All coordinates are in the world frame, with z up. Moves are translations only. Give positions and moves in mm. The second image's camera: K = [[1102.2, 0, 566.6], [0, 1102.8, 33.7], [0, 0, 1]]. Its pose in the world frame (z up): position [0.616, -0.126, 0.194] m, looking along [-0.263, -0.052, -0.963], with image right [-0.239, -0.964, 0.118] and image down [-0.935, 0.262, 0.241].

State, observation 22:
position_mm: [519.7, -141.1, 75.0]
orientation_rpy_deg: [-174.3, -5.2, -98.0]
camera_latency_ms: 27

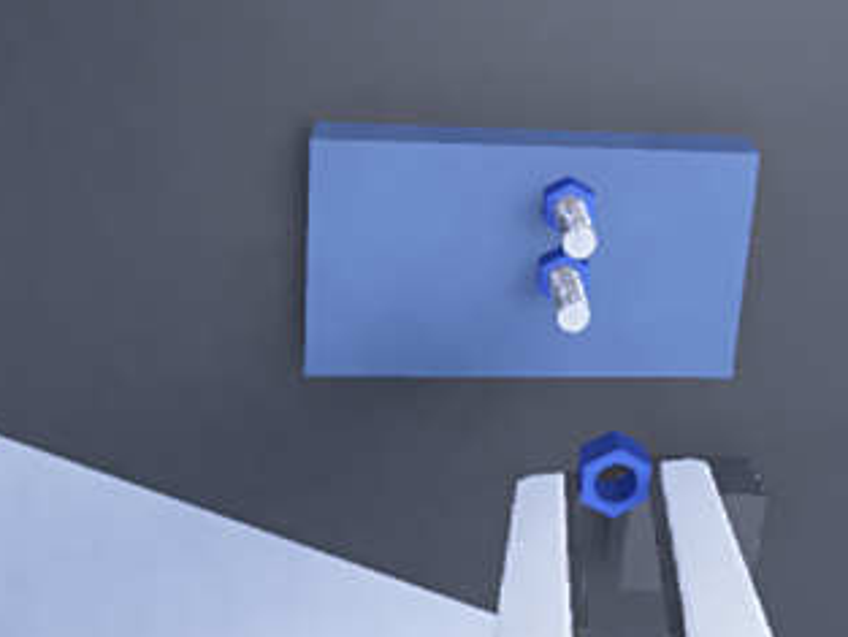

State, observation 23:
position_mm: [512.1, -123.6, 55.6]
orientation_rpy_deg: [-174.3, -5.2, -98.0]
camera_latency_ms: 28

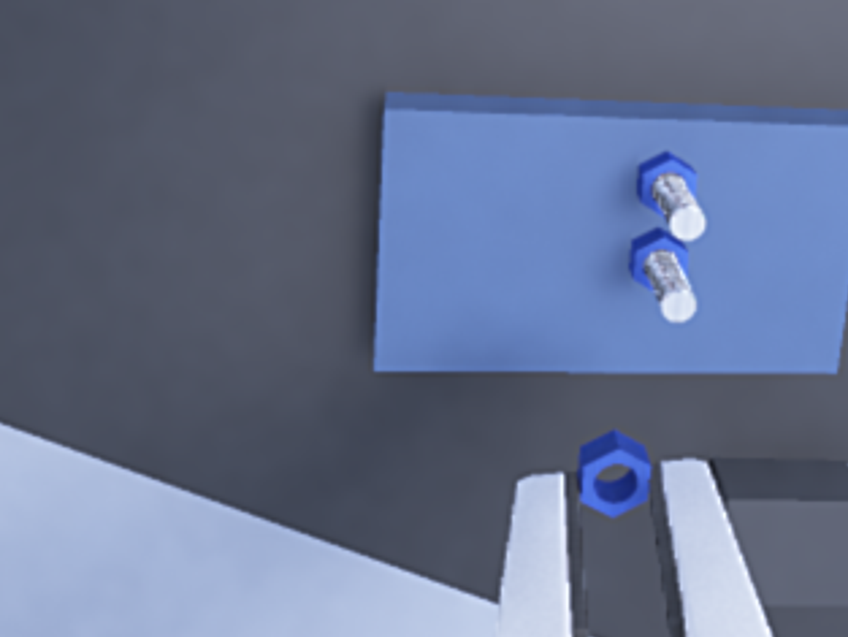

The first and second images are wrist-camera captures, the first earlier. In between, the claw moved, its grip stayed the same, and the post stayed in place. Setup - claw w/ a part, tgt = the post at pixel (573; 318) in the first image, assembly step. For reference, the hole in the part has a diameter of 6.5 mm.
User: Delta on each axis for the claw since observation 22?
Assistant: [-7.6, 17.5, -19.4]

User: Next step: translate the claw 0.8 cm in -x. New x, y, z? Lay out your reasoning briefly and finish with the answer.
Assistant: Now at [512.1, -123.6, 55.6]
Move by [-8.0, 0.0, 0.0]
x: 512.1 - 8.0 = 504.1
y: -123.6 + 0.0 = -123.6
z: 55.6 + 0.0 = 55.6
=> [504.1, -123.6, 55.6]

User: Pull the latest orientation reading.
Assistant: [-174.3, -5.2, -98.0]
